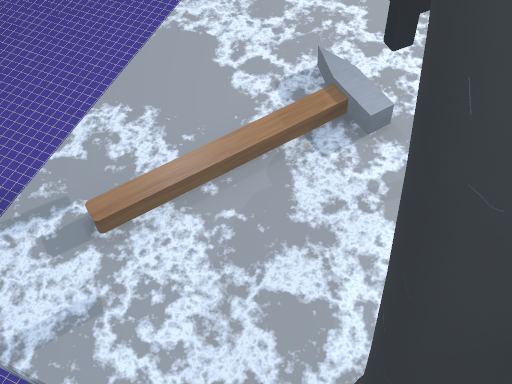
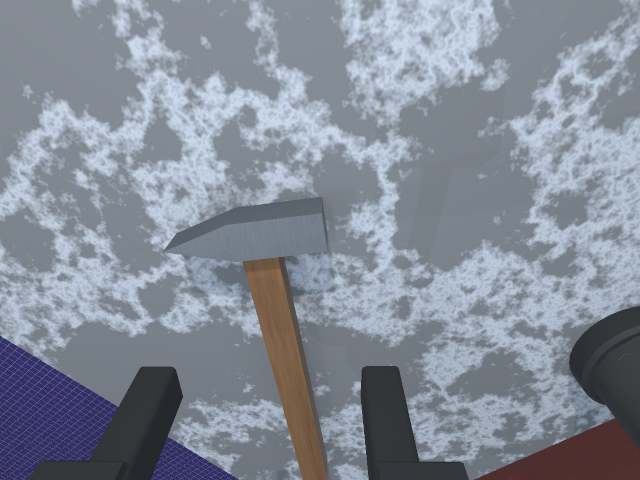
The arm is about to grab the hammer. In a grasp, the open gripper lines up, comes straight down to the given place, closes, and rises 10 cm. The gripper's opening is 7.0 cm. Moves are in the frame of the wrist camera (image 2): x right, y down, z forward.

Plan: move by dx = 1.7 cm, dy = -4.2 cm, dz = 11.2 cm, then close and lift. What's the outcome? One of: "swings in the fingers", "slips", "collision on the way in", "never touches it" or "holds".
collision on the way in
